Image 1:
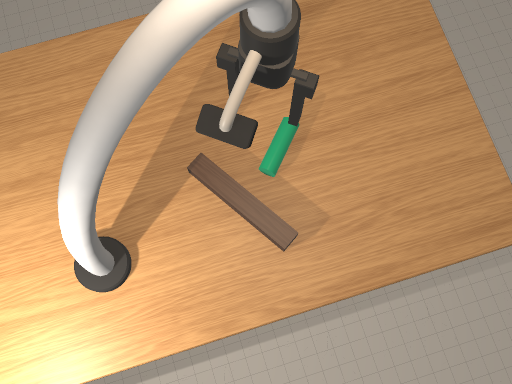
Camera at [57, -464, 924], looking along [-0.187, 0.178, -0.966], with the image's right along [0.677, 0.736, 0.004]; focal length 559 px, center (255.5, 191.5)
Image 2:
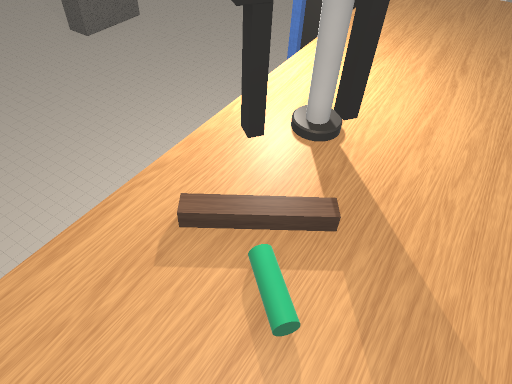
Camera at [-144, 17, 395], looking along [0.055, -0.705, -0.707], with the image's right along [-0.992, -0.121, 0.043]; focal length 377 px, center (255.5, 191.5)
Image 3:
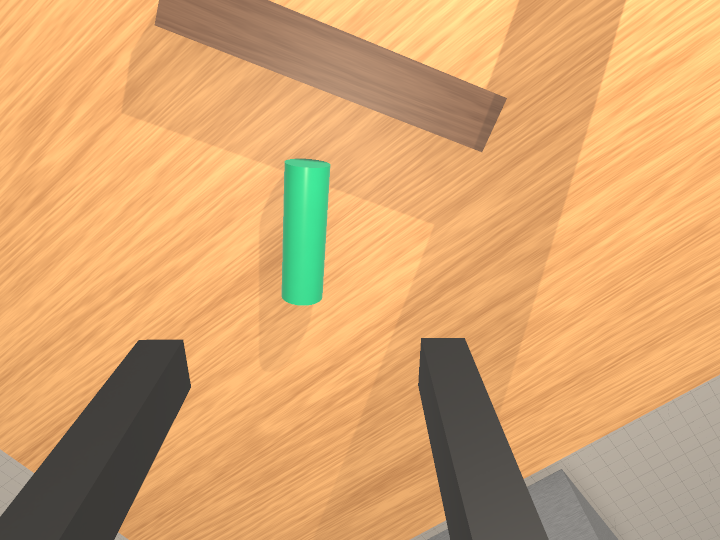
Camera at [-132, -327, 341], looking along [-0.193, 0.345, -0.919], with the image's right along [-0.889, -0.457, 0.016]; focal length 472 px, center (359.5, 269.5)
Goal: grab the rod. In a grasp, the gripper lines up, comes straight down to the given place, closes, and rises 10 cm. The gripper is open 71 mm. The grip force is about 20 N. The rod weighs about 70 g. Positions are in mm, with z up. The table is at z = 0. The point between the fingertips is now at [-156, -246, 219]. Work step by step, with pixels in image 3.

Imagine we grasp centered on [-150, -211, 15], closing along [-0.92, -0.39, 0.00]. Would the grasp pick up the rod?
Open fingertips: [253, 230] and [351, 237]
Their height above the table: 15 mm
Way in: clear.
The fingers overlap it by 16 mm from their tips.
Width at the pads: 30 mm
Once gripped, the pads press on it head-on.
Weight: about 70 g
Center of mass: [304, 233], 1 mm horizontally from the middle of where it's gripped
The pads can hold that.
Answer: Yes
